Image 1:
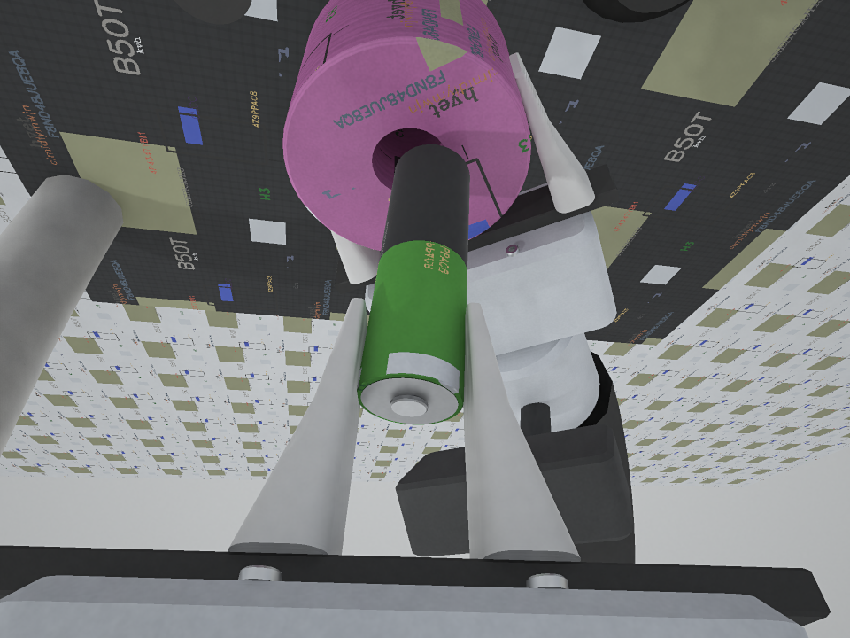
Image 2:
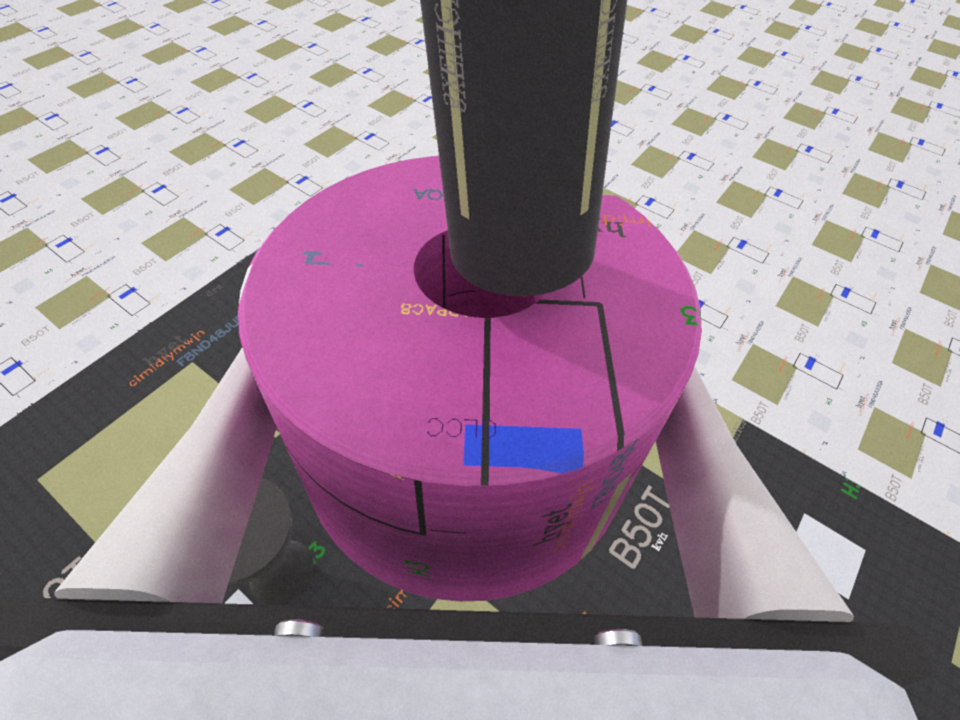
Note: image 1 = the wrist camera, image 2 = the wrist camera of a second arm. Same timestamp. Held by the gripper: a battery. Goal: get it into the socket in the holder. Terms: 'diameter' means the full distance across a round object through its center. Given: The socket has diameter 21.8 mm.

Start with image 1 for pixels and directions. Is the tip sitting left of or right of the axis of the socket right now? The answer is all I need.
right
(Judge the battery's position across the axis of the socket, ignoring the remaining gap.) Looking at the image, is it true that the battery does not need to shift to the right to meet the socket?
Yes
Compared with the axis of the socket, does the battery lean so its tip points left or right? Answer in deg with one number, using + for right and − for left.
+5
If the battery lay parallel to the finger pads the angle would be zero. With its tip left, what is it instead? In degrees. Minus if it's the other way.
-3
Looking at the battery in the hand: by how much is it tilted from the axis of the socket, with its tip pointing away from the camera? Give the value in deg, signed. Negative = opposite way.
-1
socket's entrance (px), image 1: (410, 163)
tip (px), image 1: (432, 176)
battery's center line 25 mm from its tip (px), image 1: (425, 239)
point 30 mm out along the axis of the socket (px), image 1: (410, 234)
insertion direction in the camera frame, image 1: [-0.03, -0.79, 0.61]
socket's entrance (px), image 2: (482, 267)
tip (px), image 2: (522, 248)
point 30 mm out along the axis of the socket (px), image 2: (493, 71)
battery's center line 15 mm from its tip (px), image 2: (522, 153)
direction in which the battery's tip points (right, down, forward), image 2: [0.05, 0.65, 0.76]
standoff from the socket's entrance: 6.3 mm
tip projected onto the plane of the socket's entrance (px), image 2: (518, 280)
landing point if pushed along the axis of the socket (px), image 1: (431, 163)
